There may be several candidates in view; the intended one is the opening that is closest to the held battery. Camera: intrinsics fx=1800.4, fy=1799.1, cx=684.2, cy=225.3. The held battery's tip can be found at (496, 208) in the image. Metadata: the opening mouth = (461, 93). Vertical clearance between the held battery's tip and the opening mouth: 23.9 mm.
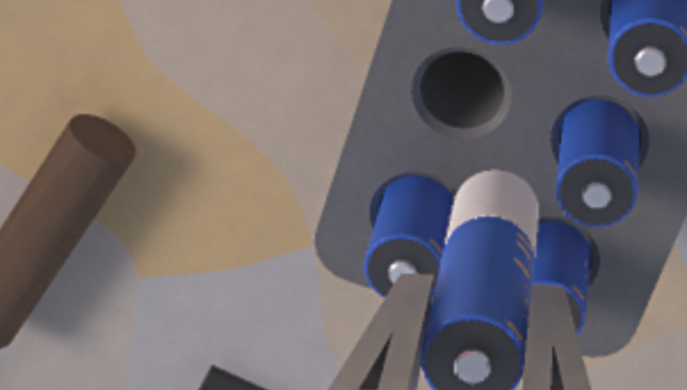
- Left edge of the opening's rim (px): (419, 84)
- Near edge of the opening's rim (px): (469, 55)
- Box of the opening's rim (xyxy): [419, 54, 503, 131]
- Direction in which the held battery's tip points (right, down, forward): [-0.04, -0.36, 0.93]
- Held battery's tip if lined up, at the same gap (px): (442, 171)
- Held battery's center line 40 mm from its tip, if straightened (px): (466, 383)
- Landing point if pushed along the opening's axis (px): (510, 128)
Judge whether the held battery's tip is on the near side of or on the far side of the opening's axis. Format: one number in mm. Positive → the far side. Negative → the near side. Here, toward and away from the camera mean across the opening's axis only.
3.6
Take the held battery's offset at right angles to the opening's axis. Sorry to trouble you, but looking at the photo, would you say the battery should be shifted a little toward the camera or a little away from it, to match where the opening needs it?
toward
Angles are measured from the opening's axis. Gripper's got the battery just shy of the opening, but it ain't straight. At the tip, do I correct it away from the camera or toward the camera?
Toward
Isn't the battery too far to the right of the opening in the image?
Yes
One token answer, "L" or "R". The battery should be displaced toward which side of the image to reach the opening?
L
